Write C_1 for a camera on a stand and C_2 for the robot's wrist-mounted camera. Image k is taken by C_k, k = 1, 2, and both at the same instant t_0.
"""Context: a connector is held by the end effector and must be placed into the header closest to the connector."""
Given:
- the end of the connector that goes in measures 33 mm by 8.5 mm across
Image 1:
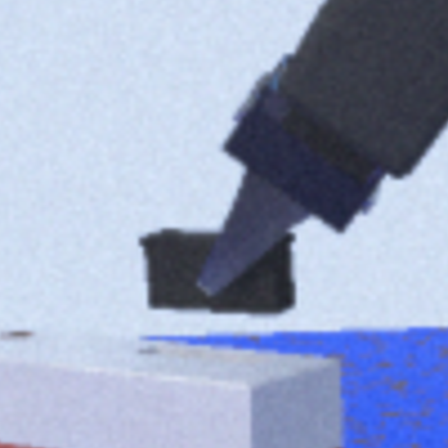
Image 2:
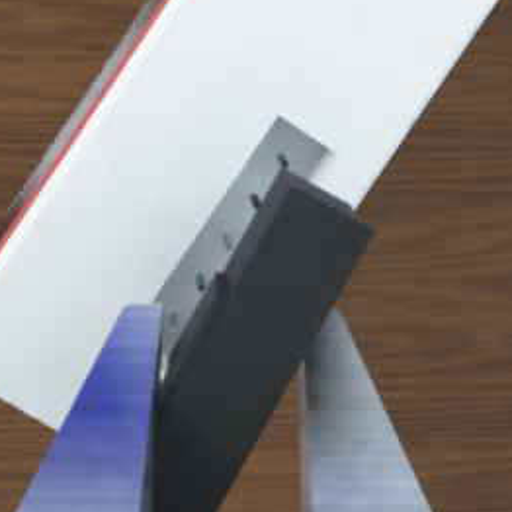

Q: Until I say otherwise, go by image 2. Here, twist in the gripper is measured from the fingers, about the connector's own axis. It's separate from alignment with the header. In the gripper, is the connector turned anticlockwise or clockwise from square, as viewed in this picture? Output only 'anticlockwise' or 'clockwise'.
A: clockwise
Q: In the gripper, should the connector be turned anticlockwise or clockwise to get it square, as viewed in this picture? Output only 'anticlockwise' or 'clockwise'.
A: anticlockwise
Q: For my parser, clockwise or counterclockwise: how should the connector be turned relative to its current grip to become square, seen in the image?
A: counterclockwise
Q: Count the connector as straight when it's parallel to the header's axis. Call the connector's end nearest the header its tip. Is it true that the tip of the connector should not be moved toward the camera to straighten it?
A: No
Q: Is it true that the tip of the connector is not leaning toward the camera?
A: Yes
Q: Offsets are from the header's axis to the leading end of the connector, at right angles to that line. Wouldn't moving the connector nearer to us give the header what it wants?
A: Yes
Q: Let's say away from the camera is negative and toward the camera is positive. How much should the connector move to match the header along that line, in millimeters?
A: +4.5 mm
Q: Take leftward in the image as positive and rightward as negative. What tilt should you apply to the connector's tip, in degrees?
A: 3°
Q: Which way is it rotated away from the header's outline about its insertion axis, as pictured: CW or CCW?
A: CCW
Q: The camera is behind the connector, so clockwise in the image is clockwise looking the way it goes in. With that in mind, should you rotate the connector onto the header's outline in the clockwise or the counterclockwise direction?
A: Rotate it in the clockwise direction.
